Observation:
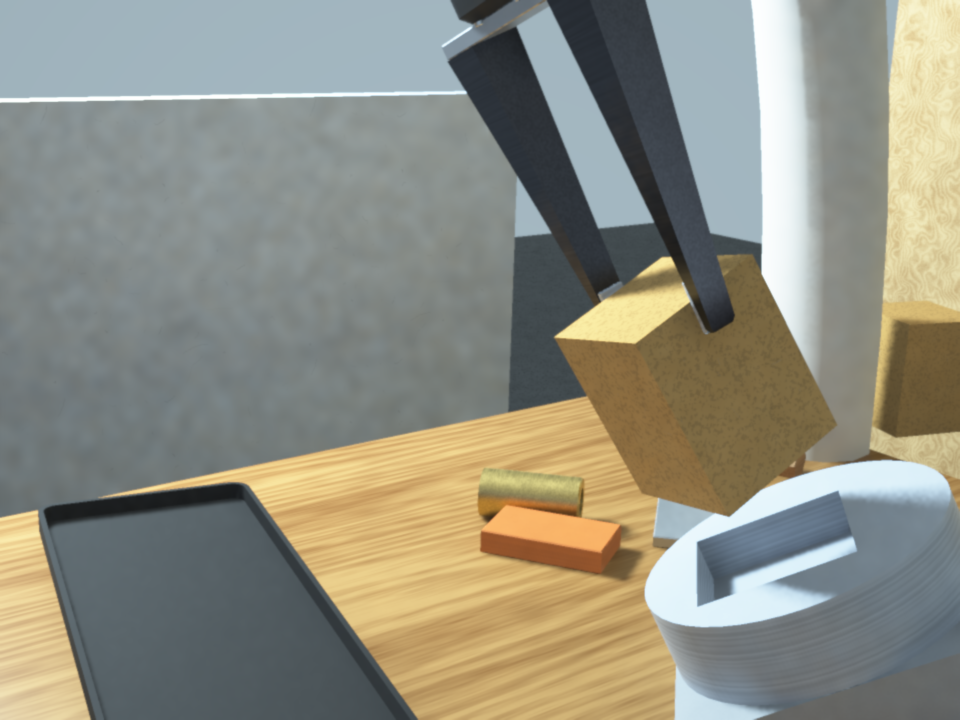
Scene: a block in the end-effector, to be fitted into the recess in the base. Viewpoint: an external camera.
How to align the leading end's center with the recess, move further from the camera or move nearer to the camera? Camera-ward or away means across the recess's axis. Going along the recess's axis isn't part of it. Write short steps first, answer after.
Leading end at (736, 460), recess at (770, 546)
Gap along the axis ≈ 35.5 mm
Pushed straight in, it lands at (772, 542)
Its miss has a component of 2.2 px further from the camera
Scale that way ≈ 1.04 px/mm
Offset = 2.2 / 1.04 = 2.1 mm
So: nearer
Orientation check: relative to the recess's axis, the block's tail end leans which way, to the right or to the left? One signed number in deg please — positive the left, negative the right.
4
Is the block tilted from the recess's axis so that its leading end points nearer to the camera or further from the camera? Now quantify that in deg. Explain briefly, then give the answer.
If it were straight, the block would be seen about 71° from end-on
It's seen about 64° from end-on
Its tail end leans 71 - 64 = 7° nearer to the camera, so its leading end points further from the camera
So: further, 7°
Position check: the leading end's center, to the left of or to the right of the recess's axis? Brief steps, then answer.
Leading end at (736, 460), recess at (770, 546)
Gap along the axis ≈ 35.5 mm
Pushed straight in, it lands at (772, 542)
Its miss has a component of 3.3 px to the right
Scale that way ≈ 2.68 px/mm
Offset = 3.3 / 2.68 = 1.2 mm
So: right
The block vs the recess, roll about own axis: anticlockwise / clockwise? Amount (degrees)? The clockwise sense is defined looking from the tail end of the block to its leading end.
anticlockwise, 36°
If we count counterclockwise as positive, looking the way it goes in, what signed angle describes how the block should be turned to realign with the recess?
-36°
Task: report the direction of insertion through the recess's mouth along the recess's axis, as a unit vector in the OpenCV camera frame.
[0.42, 0.89, 0.17]
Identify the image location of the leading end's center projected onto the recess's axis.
(734, 463)
